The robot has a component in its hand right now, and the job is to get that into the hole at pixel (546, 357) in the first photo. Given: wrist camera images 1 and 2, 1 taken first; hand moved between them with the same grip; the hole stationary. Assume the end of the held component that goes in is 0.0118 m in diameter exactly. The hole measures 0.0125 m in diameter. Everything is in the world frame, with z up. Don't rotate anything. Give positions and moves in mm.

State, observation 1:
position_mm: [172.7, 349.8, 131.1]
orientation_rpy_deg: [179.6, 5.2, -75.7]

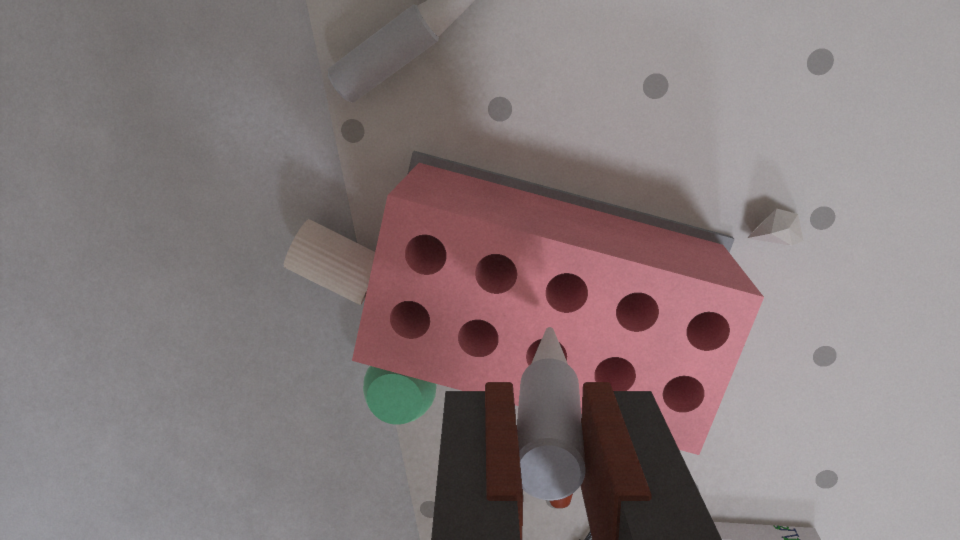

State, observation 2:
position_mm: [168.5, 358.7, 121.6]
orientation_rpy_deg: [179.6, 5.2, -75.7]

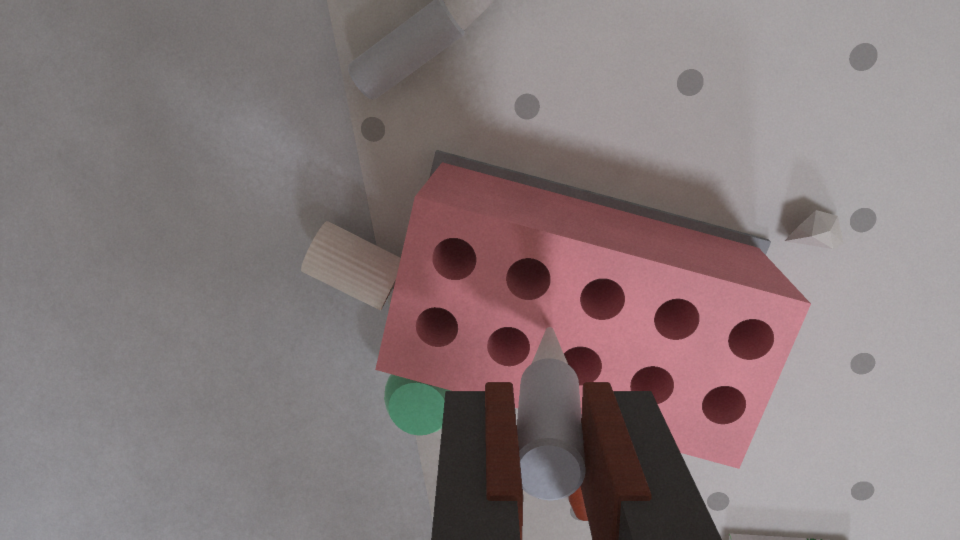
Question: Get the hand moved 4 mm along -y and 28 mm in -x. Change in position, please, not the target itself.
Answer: [-28.0, -4.0, 0.0]
